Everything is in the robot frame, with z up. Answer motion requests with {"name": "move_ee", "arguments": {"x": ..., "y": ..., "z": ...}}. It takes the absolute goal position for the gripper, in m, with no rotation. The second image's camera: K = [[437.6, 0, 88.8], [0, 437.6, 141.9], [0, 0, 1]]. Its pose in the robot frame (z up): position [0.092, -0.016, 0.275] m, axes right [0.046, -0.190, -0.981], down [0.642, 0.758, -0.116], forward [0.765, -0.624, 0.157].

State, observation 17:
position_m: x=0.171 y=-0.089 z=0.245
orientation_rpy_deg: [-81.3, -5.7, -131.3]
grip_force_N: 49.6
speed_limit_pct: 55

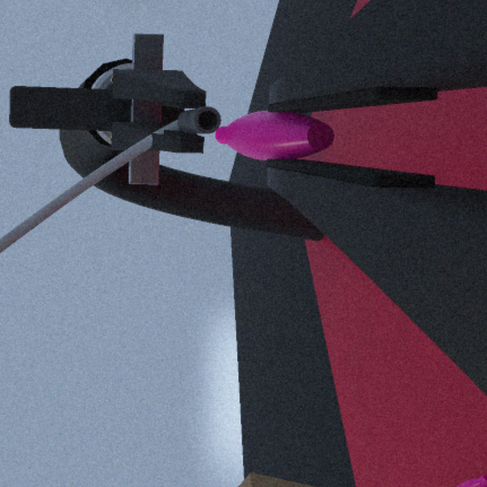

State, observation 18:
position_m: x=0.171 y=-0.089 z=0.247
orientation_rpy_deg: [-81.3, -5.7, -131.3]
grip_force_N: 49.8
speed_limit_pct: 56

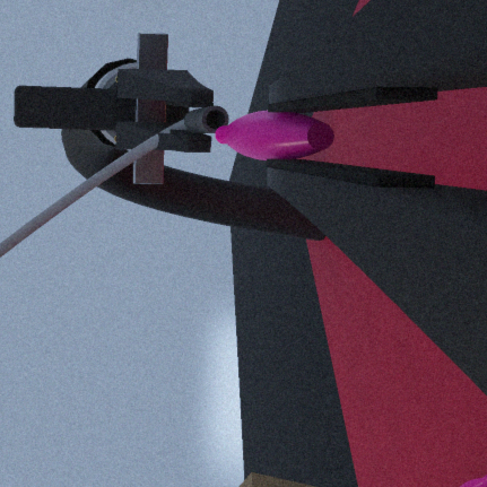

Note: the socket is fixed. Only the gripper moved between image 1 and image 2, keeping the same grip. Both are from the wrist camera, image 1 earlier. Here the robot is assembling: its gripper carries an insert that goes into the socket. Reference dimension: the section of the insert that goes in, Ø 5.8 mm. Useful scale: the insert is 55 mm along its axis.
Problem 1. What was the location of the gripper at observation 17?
x=0.171 y=-0.089 z=0.245
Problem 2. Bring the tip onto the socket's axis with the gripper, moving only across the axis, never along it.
{"name": "move_ee", "arguments": {"x": 0.168, "y": -0.092, "z": 0.249}}
